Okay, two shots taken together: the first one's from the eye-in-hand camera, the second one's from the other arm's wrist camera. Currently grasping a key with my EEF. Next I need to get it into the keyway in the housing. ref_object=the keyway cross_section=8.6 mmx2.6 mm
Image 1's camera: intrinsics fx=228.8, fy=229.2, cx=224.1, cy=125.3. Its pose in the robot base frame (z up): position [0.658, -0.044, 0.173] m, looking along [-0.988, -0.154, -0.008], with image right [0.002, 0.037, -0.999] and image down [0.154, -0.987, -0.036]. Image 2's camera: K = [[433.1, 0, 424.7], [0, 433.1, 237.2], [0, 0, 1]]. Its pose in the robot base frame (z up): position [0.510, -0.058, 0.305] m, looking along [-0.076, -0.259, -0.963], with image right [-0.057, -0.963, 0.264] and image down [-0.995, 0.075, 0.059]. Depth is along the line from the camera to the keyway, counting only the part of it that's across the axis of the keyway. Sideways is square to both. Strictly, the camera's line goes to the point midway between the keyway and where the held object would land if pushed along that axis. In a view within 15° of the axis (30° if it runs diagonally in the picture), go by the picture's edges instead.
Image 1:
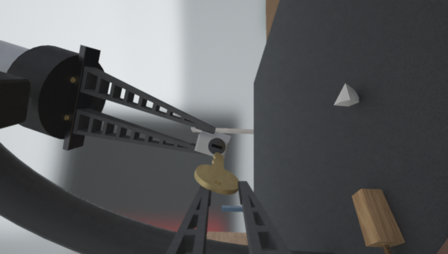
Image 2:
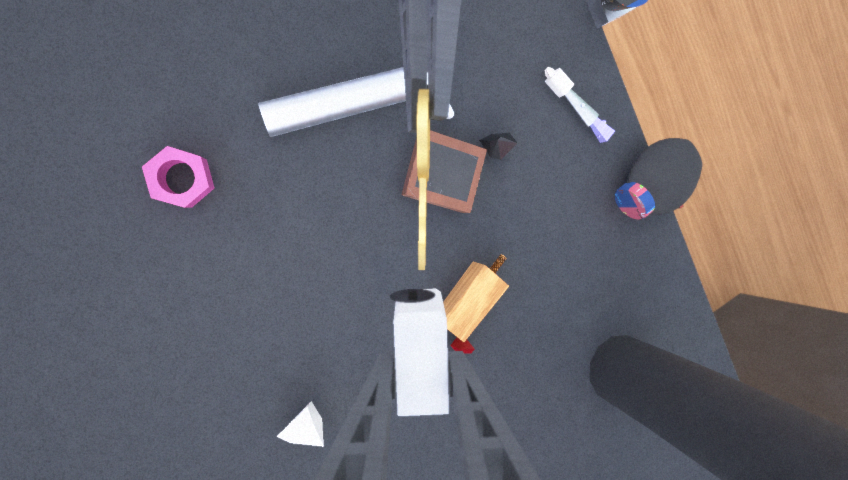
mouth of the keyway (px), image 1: (216,146)
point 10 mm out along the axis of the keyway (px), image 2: (411,263)
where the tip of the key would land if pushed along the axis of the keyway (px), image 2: (422,292)
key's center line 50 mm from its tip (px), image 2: (424,106)
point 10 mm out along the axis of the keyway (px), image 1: (215,149)
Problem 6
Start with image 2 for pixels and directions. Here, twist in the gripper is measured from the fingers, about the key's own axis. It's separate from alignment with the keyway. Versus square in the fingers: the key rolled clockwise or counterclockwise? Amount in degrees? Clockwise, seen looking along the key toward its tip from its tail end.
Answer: clockwise, 21°
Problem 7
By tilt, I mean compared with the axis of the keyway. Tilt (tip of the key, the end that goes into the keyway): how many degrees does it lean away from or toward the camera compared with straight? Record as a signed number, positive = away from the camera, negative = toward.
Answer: -8°
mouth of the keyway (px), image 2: (412,295)
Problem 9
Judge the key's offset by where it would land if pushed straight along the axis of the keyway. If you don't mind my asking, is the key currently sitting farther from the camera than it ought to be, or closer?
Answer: farther
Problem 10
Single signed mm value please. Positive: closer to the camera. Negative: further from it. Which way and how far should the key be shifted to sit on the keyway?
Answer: 2.8
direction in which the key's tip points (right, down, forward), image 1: [-0.02, -0.23, 0.97]
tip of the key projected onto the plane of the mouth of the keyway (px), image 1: (219,151)
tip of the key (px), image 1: (217,153)
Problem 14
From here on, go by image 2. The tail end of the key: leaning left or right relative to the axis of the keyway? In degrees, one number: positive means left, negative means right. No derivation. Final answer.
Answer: -3
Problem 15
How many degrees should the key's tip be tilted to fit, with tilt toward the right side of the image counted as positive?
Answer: 3°
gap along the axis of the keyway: 7.4 mm
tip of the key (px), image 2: (421,269)
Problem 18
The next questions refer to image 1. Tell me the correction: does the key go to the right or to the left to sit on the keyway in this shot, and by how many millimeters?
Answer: To the left, 3.3 millimeters
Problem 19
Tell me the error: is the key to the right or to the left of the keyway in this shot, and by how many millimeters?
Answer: To the right, 3.3 millimeters
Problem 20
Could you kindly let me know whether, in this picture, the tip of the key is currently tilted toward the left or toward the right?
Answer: The tip is tilted toward the left.
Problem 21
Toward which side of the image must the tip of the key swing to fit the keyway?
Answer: Right
